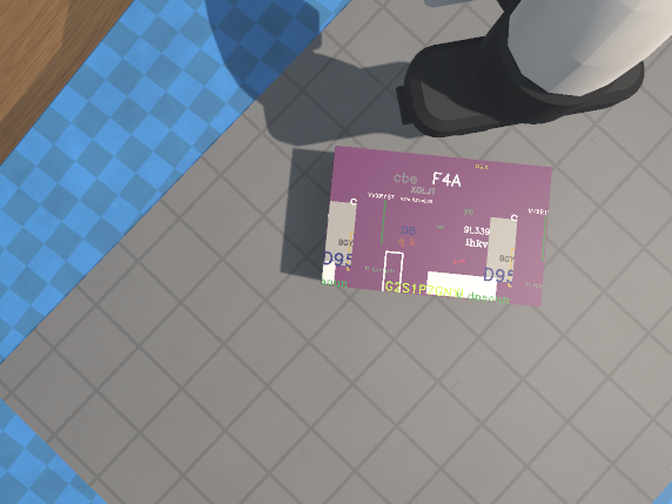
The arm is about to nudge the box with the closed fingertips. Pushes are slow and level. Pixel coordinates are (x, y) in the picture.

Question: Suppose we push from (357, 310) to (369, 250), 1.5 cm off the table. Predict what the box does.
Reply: It slides, and turns clockwise by about 15° (seen from above).
